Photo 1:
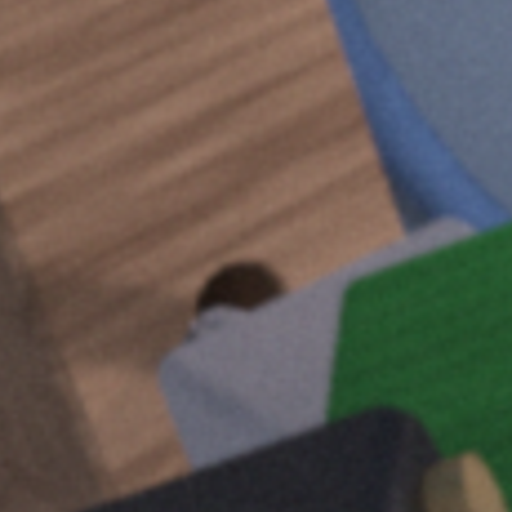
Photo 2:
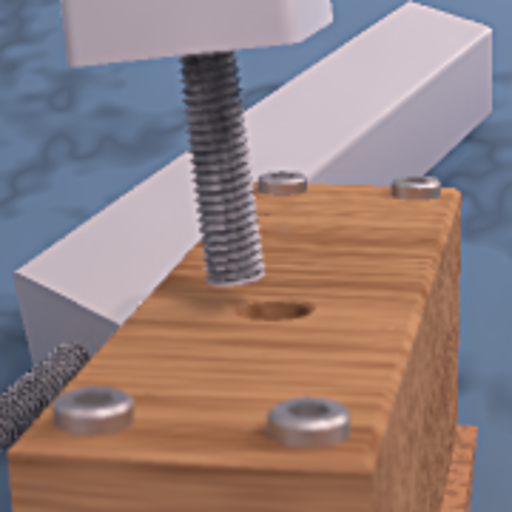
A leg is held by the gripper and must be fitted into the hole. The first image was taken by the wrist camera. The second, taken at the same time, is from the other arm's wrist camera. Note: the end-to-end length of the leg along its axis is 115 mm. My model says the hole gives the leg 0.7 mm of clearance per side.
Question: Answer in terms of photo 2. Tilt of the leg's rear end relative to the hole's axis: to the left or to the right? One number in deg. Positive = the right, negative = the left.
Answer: -7
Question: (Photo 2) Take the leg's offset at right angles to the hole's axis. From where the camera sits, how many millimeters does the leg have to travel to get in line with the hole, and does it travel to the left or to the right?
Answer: 3.6 mm, to the right
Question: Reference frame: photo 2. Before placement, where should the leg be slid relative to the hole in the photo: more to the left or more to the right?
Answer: It should be slid more to the right.
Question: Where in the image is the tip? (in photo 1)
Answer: (220, 348)
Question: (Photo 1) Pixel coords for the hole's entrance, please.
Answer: (242, 315)
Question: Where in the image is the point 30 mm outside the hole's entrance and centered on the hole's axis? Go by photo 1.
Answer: (485, 409)
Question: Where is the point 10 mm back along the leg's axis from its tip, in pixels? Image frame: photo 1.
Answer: (279, 385)
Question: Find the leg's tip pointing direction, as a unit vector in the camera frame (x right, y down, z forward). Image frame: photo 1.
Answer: [-0.49, -0.30, 0.82]
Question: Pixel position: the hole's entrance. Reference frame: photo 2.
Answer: (273, 308)
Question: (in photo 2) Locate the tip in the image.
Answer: (235, 279)
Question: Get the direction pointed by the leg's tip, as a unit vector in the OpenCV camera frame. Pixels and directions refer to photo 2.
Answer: [0.09, 0.97, 0.23]
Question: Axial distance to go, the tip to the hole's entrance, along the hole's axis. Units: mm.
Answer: 2.8 mm
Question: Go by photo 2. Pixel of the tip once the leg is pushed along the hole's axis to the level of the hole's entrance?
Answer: (236, 307)
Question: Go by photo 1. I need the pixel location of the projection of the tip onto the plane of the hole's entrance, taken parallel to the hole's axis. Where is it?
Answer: (199, 340)
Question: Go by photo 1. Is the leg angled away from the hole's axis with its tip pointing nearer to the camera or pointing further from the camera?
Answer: Further
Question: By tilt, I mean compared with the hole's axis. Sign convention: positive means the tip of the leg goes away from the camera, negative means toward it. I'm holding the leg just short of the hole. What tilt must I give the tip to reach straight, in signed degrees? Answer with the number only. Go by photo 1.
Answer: -5
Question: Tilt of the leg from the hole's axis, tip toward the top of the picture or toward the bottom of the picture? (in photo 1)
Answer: Up
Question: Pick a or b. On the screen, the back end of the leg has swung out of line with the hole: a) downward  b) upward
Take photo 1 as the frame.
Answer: a
